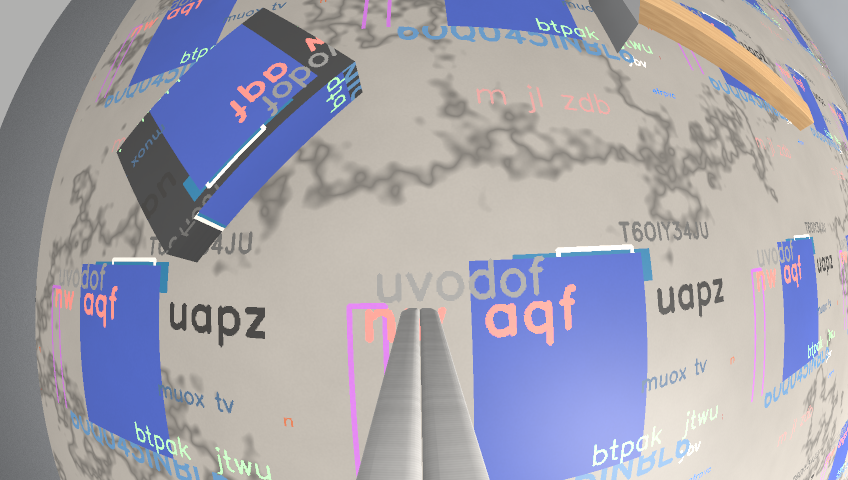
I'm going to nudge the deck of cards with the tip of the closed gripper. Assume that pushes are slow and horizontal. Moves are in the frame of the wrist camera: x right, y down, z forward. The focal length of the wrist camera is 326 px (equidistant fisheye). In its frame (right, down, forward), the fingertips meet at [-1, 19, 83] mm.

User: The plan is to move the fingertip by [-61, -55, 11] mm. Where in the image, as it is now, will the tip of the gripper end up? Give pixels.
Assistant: [240, 133]

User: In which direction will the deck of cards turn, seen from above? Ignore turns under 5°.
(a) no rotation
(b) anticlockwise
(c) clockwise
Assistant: a

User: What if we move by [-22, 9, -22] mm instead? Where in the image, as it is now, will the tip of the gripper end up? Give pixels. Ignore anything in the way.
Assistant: [312, 377]
